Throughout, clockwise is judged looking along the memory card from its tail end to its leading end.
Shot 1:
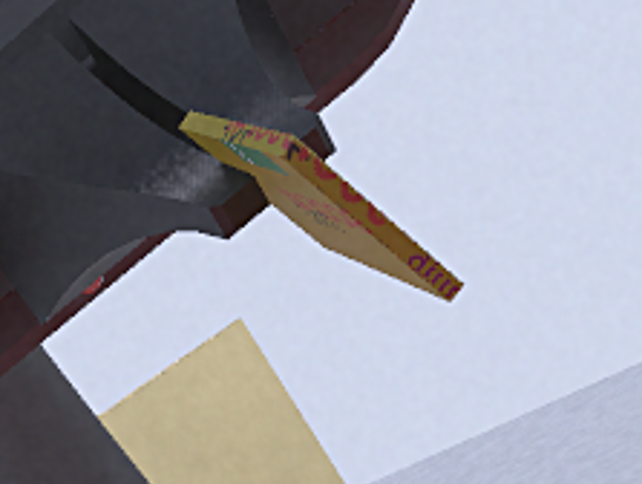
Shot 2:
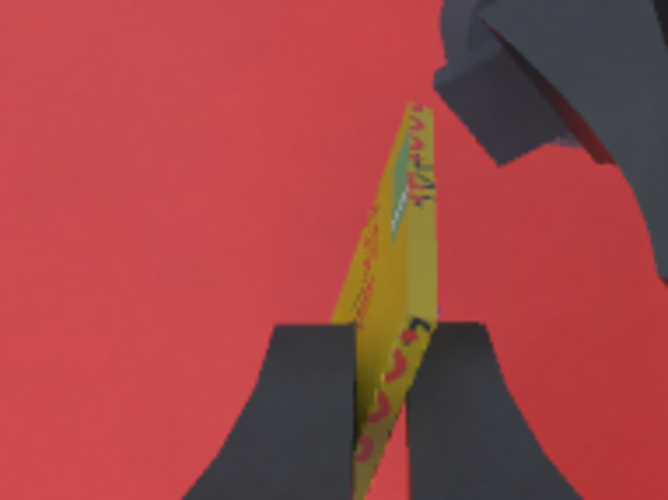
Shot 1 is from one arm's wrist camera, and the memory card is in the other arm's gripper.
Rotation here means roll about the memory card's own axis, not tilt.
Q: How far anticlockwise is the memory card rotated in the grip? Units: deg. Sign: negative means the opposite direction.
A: -18
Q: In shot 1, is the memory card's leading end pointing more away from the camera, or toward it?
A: Toward
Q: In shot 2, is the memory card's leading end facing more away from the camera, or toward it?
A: Away
